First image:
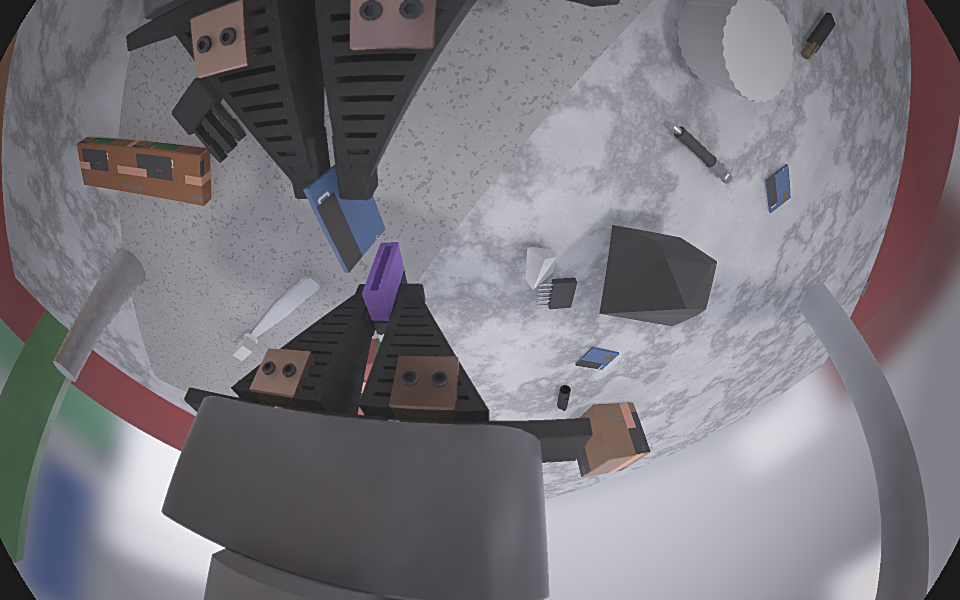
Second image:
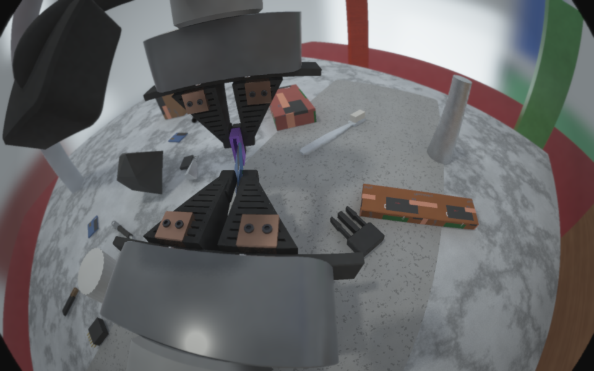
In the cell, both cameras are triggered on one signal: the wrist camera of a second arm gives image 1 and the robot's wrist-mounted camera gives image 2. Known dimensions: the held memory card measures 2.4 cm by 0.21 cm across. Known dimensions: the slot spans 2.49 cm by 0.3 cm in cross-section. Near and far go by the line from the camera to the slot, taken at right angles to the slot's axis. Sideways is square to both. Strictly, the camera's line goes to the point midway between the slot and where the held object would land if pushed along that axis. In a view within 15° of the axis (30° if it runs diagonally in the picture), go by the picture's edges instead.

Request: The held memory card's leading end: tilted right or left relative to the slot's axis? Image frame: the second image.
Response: Left

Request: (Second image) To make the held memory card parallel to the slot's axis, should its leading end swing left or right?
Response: Right

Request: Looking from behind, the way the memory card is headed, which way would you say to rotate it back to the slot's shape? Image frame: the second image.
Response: Counterclockwise.

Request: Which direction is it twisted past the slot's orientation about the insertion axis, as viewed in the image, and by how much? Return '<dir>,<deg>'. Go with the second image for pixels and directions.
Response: clockwise,18

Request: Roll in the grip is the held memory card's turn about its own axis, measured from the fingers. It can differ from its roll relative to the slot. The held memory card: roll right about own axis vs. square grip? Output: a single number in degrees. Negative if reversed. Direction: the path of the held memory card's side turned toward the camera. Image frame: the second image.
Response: 19

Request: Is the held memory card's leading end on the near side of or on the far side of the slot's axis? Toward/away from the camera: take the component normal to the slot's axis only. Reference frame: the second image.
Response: Near side

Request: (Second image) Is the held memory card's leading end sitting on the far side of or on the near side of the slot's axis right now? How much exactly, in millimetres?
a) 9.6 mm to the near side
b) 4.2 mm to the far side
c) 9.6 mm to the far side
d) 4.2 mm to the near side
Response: d
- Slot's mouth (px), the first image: (381,266)
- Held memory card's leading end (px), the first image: (366,249)
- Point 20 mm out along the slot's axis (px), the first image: (369,221)
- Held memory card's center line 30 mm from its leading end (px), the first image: (333,173)
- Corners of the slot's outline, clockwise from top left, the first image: (384,245), (391,245), (377,289), (369,289)
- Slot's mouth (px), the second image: (237,151)
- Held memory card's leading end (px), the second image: (237,155)
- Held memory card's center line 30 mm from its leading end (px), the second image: (239,182)
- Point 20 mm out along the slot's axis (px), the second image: (234,167)
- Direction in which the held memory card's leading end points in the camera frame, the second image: [-0.25, -0.68, 0.69]
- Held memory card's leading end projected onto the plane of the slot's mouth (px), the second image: (239,147)
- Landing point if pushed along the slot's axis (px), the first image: (373,273)
